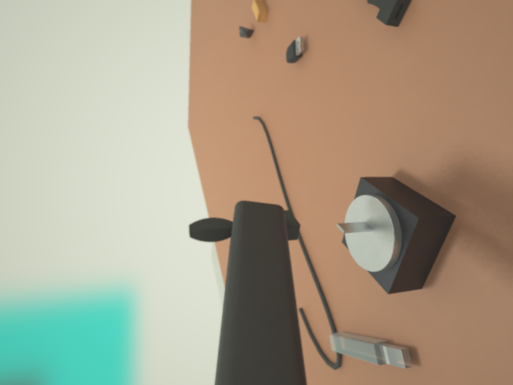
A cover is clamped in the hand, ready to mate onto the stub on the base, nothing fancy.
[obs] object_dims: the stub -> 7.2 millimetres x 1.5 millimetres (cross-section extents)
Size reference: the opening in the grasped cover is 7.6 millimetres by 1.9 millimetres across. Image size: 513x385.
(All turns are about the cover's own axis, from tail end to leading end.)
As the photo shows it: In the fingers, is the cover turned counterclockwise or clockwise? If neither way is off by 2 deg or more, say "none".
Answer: counterclockwise
